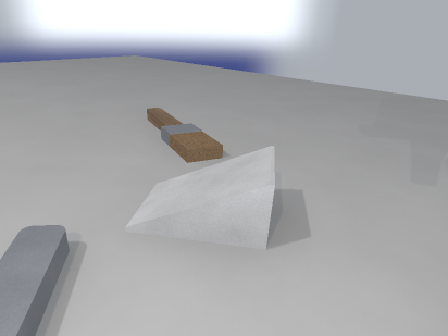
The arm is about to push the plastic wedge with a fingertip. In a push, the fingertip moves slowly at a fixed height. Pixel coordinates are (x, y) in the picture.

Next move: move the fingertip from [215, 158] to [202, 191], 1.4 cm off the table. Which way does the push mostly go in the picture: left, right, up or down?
down

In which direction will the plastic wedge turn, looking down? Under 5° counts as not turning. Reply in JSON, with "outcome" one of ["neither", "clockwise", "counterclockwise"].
{"outcome": "counterclockwise"}
